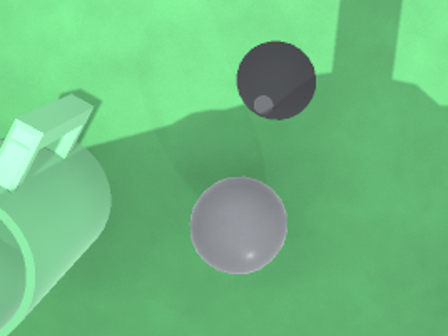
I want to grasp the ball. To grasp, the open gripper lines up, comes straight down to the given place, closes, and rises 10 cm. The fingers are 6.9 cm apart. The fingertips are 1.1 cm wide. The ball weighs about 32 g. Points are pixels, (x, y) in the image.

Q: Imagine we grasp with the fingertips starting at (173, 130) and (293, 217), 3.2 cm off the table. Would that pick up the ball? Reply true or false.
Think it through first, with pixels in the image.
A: Way in: clear.
The fingers overlap it by 0.7 cm from their tips.
They only catch its edge, so the first finger pushes it aside.
Answer: false
